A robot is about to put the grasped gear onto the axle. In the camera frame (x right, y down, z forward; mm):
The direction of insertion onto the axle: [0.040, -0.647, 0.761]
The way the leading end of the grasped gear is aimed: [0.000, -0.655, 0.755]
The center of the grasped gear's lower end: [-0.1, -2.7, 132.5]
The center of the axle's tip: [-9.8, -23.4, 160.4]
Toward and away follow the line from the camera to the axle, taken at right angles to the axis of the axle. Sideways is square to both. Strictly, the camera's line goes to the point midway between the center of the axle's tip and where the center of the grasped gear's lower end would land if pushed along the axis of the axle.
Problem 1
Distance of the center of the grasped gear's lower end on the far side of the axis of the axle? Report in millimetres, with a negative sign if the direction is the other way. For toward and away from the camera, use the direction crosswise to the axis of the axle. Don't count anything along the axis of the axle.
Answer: -4
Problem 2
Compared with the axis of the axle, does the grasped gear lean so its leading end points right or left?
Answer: Left
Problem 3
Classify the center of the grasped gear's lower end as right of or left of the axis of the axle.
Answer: Right
